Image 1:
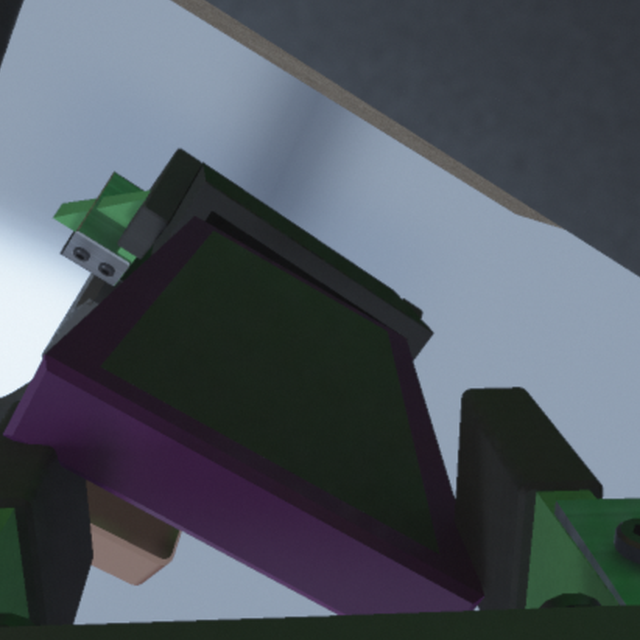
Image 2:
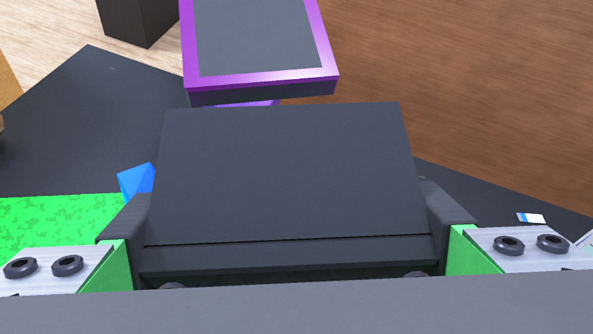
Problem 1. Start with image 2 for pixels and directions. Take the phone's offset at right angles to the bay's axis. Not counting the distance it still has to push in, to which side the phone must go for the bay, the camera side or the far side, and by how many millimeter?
To the camera side, 2.9 mm.

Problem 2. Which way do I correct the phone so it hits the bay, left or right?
right

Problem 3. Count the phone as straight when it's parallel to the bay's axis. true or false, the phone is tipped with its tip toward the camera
false

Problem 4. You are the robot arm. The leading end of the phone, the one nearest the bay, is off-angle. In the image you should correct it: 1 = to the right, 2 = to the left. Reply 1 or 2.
2
